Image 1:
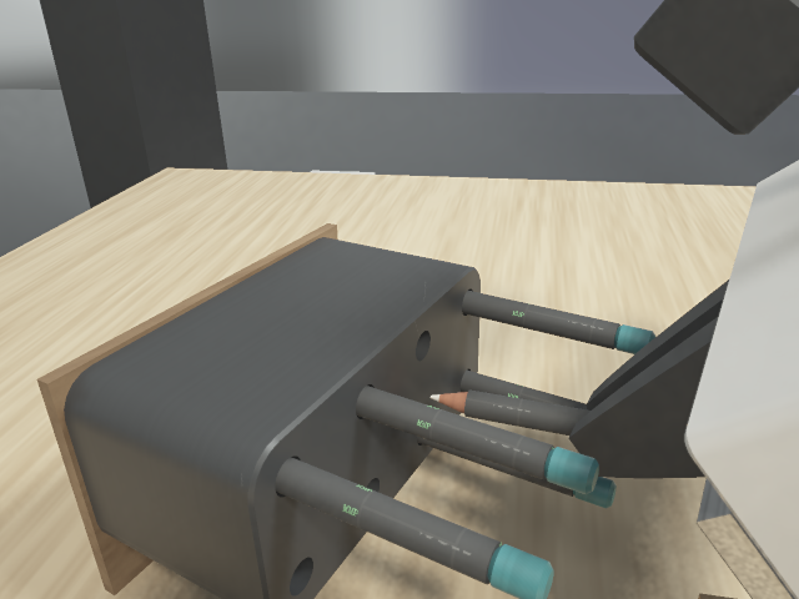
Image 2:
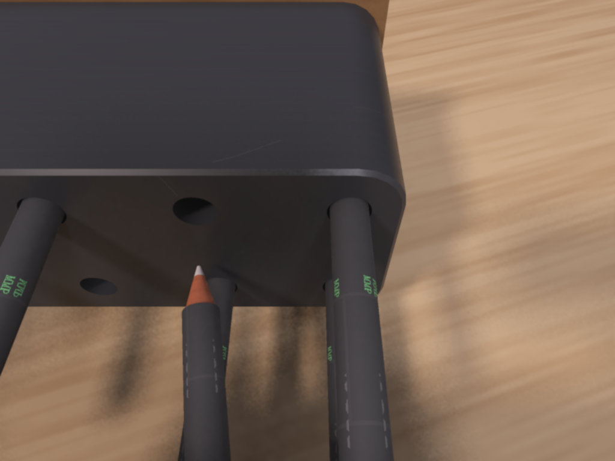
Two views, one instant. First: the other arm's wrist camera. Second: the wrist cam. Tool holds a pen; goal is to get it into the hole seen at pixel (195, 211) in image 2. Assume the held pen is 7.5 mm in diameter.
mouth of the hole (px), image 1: [423, 345]
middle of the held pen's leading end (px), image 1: [430, 396]
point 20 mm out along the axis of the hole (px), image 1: [489, 363]
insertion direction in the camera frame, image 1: [-0.86, -0.20, 0.46]
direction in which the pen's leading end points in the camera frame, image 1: [-0.94, -0.12, 0.32]
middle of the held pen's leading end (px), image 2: [198, 266]
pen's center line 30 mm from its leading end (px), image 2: [205, 407]
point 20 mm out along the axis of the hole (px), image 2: [178, 305]
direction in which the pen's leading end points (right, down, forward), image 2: [-0.18, -0.79, 0.59]
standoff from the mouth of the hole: 3.3 mm
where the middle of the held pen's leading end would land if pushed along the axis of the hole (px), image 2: [200, 254]
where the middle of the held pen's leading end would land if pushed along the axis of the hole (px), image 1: [420, 393]
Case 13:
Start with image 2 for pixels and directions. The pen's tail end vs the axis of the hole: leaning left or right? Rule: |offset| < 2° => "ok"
right
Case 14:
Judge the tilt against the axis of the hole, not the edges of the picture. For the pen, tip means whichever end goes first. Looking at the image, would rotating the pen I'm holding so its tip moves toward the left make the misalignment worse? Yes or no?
Yes
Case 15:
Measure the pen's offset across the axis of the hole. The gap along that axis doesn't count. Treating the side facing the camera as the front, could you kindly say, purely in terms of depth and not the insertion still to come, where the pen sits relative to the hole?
Behind it
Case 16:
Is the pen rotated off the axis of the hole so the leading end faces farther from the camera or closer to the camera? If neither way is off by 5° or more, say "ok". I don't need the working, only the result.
ok
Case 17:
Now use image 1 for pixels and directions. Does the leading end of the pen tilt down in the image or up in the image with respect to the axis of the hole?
down
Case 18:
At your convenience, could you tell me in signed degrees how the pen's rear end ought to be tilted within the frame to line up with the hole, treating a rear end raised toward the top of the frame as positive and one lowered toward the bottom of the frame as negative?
-7°
